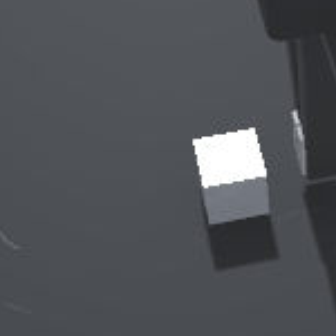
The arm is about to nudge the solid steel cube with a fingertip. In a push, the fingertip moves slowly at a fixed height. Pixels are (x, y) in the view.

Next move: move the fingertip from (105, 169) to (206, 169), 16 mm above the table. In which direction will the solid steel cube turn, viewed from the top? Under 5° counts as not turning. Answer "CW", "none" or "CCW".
none
